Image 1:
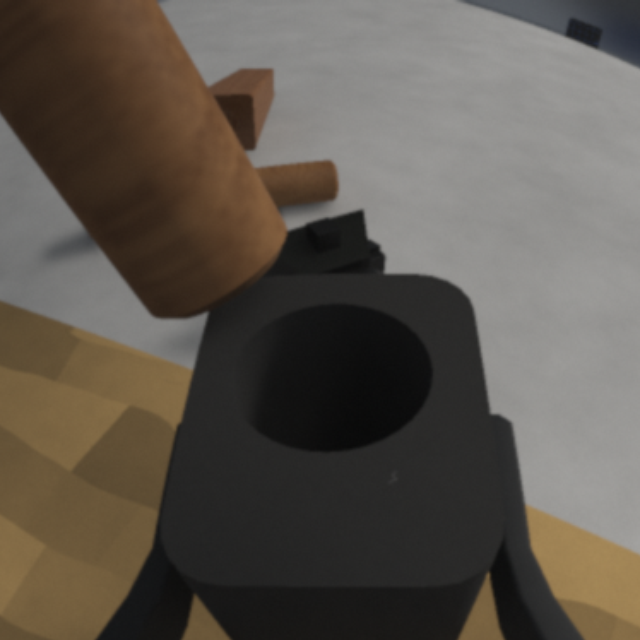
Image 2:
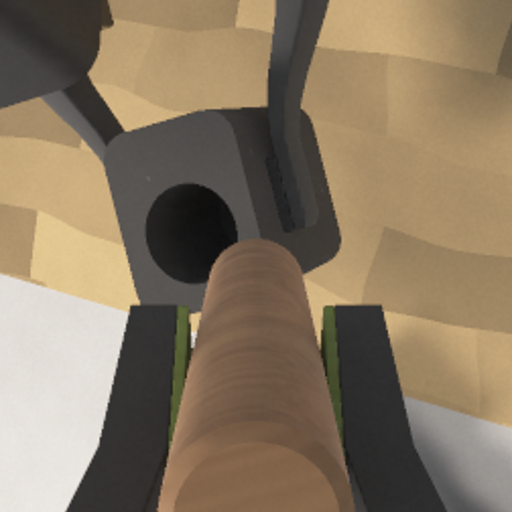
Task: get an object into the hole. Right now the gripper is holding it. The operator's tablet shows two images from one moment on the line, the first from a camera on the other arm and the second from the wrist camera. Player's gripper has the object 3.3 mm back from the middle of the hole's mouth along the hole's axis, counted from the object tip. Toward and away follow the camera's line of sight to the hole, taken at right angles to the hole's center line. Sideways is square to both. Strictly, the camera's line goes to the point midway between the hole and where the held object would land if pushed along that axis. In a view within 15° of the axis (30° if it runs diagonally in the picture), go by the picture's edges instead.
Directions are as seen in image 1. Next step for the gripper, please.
Tilt the object's back end 19° right and 12° toward the camera, pivoting on its tip. Shift the object 9.3 mm right and 14.0 mm toward the camera. Then slide it straight in.
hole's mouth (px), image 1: [331, 369]
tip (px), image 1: [221, 274]
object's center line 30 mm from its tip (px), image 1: [66, 40]
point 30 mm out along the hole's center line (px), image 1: [307, 58]
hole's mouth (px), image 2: [190, 233]
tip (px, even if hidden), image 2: [256, 283]
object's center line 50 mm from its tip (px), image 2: [256, 362]
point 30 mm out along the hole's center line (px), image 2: [109, 259]
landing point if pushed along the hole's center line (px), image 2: [263, 280]
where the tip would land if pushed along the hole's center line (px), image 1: [226, 297]
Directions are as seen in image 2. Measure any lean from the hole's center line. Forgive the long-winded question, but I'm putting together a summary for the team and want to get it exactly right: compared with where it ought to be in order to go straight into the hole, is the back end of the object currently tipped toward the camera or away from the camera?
Toward
